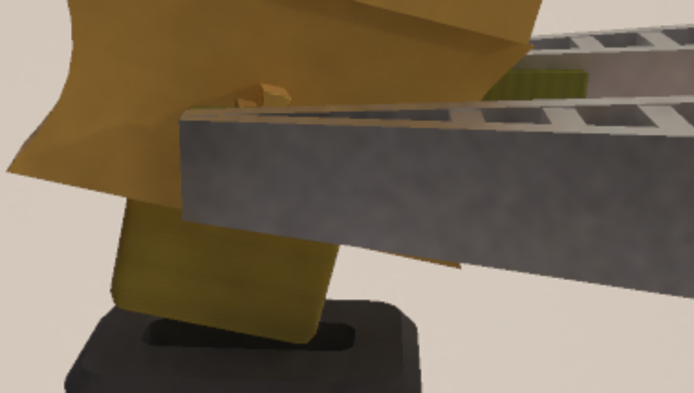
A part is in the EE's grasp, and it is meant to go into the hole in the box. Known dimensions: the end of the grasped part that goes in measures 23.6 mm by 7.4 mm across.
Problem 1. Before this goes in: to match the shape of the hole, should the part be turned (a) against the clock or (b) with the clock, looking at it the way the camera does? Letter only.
b
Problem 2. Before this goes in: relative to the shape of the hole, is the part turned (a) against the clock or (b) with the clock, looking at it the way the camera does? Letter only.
a
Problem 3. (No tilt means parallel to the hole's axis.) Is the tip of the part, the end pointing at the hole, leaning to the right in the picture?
No
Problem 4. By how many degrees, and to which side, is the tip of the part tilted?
14° to the left
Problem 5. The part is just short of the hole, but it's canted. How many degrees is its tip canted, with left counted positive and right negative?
+14°
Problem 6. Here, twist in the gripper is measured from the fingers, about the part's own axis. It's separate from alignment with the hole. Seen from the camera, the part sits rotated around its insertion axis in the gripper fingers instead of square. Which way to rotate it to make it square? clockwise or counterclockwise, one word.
clockwise
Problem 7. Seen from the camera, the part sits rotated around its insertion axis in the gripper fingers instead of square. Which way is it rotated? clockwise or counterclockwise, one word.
counterclockwise
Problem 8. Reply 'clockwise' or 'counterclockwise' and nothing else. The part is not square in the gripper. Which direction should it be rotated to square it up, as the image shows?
clockwise
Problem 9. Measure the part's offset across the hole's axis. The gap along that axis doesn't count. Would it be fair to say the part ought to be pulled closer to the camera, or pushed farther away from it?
pushed
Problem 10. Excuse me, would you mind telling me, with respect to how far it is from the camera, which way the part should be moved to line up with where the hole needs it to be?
Farther from the camera
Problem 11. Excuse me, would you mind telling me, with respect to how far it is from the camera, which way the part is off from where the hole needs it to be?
Too near the camera
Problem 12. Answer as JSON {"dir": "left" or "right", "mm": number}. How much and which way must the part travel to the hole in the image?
{"dir": "right", "mm": 4.2}
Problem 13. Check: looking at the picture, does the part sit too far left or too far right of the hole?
Too far left
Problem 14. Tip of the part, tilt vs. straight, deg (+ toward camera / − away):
3°
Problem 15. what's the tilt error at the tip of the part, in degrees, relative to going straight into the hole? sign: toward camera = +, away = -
+3°
